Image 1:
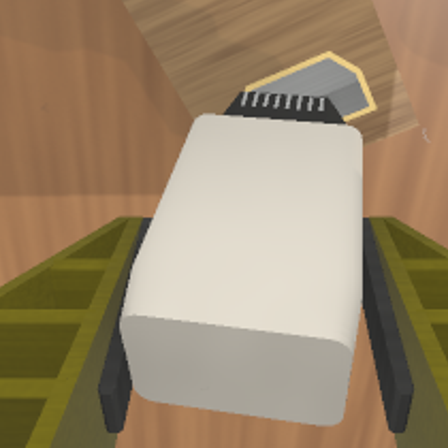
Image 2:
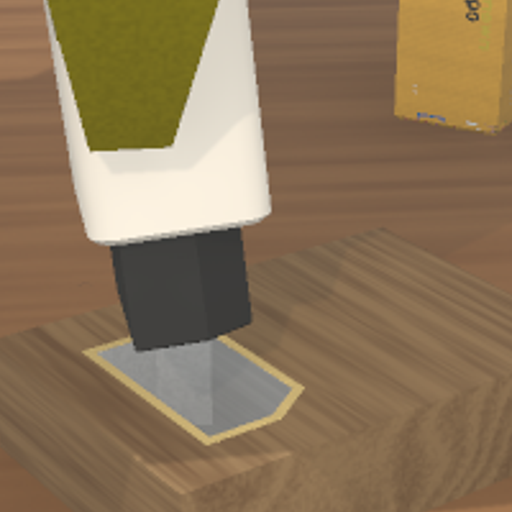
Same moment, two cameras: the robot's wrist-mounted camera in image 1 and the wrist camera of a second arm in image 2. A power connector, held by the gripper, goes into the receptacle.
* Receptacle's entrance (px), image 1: [302, 101]
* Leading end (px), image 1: [283, 122]
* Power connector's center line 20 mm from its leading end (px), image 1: [265, 214]
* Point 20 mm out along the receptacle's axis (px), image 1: [313, 174]
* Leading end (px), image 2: [183, 311]
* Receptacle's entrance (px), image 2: [201, 376]
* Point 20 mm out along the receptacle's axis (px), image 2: [195, 160]
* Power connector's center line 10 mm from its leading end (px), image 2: [168, 200]
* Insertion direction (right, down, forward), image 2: [-0.01, 0.85, 0.52]
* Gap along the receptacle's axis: 4.9 mm
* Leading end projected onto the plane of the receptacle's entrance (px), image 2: [185, 361]
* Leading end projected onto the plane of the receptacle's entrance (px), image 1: [282, 107]
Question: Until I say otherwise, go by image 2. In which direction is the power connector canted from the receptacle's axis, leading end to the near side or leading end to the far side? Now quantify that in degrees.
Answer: 8° to the near side
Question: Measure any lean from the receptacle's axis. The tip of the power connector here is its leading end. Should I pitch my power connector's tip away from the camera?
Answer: Yes.
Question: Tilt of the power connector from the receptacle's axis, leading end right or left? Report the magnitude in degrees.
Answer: 6° right
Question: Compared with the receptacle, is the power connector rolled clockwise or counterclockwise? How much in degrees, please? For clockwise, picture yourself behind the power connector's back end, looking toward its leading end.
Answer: 25° clockwise
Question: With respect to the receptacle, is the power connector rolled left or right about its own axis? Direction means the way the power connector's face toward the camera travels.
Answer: Left
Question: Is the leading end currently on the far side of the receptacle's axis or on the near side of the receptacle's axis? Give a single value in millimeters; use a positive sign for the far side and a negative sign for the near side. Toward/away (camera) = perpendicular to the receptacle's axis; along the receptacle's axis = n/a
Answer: +3.0
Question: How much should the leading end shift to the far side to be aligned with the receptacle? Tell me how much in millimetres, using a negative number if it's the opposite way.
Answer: -3.0
